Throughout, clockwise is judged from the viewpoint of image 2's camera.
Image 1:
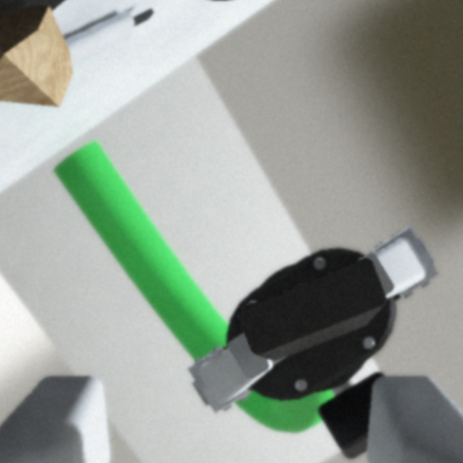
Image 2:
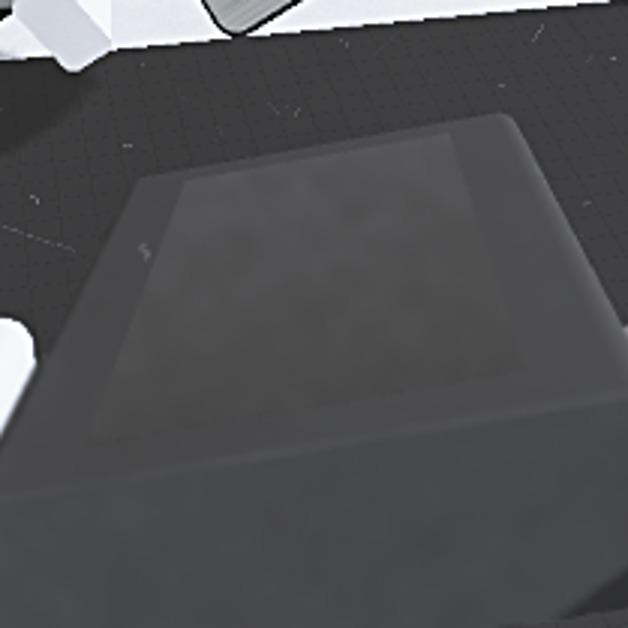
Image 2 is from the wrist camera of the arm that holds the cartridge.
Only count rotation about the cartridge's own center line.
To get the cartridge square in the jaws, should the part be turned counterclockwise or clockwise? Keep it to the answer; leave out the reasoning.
clockwise

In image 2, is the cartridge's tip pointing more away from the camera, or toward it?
away
